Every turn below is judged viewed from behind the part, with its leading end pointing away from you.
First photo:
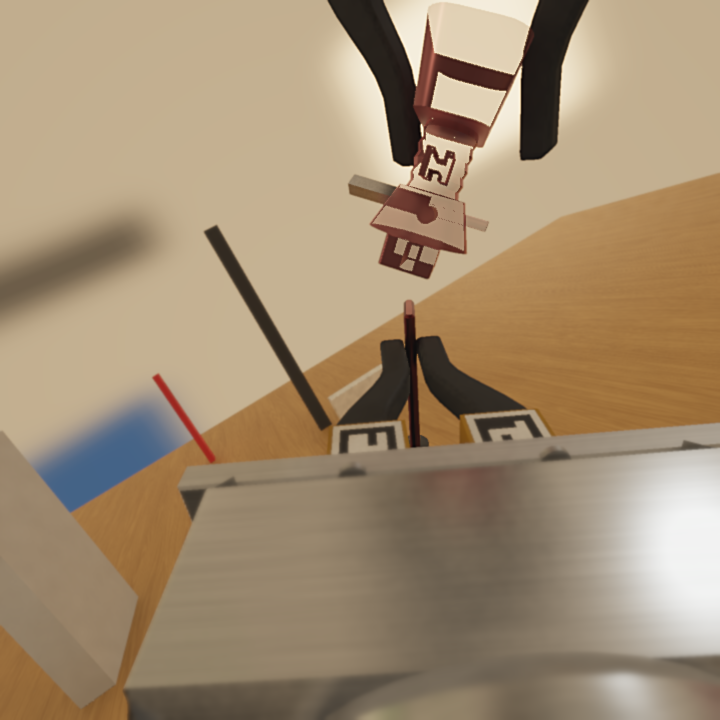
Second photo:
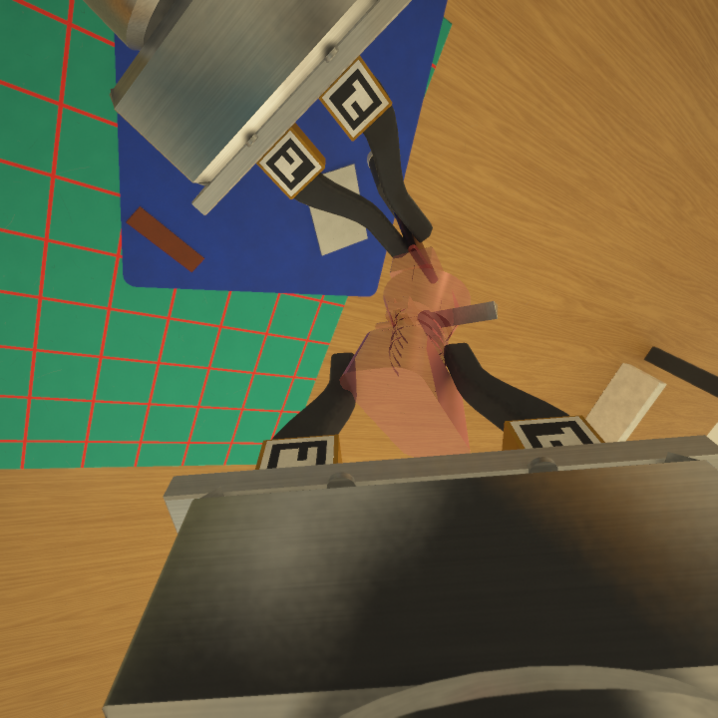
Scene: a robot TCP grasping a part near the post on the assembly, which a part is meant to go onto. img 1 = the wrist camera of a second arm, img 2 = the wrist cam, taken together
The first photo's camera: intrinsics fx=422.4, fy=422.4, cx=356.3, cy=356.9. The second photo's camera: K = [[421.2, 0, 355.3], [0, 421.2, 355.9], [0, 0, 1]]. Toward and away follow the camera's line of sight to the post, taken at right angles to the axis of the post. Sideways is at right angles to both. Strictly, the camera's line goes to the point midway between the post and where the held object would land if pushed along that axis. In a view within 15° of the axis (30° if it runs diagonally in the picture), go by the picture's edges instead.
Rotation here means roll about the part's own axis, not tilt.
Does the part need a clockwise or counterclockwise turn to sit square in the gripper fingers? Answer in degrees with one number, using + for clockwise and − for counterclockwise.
23.8
